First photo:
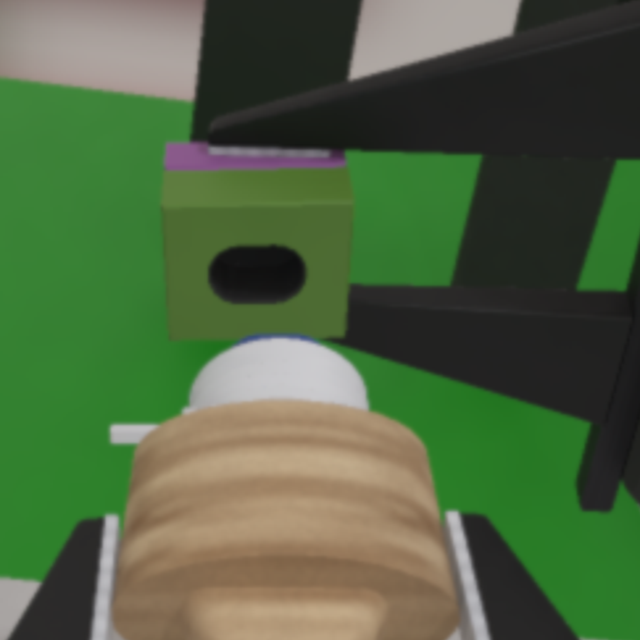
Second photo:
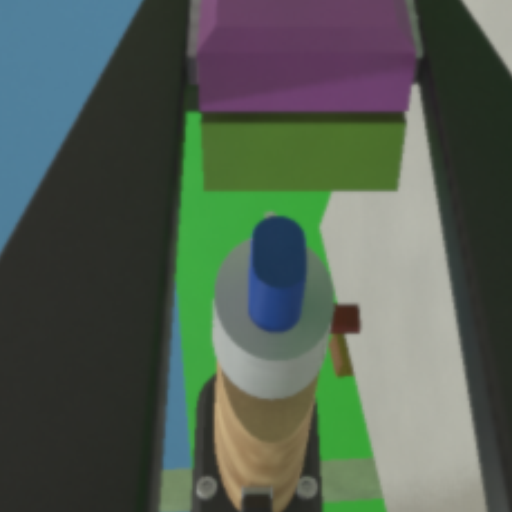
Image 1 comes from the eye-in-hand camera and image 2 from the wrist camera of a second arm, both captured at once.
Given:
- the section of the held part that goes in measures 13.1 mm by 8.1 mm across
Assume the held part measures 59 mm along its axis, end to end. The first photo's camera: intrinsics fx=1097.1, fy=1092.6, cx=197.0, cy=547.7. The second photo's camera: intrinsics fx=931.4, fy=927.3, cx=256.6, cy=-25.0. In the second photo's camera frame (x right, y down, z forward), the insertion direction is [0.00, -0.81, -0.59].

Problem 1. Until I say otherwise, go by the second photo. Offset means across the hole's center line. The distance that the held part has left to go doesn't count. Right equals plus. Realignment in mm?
1.8 mm

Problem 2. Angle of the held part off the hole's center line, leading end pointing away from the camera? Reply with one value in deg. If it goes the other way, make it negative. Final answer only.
-1

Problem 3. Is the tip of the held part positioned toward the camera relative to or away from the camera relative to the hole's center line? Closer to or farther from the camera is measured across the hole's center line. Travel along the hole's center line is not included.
Toward

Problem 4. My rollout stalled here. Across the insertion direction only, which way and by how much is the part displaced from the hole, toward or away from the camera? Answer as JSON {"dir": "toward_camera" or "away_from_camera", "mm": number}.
{"dir": "toward_camera", "mm": 2.0}

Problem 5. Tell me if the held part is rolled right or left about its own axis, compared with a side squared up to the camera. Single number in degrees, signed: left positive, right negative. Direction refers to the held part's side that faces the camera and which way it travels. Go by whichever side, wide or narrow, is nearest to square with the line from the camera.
-6

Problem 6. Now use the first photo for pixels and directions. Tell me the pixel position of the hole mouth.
(257, 275)

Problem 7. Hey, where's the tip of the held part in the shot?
(276, 360)

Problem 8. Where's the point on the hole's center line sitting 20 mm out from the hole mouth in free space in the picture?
(260, 347)

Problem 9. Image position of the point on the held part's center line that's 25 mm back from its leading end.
(279, 471)

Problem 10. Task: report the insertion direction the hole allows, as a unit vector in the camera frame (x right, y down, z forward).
[0.01, -0.68, 0.74]

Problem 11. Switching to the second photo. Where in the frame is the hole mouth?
(296, 110)

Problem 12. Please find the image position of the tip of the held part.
(279, 250)

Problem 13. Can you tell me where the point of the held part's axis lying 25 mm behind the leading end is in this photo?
(268, 344)

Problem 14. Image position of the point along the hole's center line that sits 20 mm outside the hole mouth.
(293, 211)

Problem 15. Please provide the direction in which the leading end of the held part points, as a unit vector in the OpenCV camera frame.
[0.05, -0.79, -0.61]

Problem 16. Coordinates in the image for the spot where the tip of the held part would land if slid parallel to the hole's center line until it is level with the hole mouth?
(282, 120)

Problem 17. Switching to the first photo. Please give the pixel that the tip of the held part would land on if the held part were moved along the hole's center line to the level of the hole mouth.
(269, 263)

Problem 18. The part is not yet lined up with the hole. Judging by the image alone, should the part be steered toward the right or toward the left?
Toward the left

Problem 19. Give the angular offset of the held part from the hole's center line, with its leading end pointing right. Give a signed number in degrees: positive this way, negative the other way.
1

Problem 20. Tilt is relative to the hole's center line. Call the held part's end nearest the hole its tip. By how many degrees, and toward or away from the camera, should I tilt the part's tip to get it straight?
3 degrees, toward the camera.

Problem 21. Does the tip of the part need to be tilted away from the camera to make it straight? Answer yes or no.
no
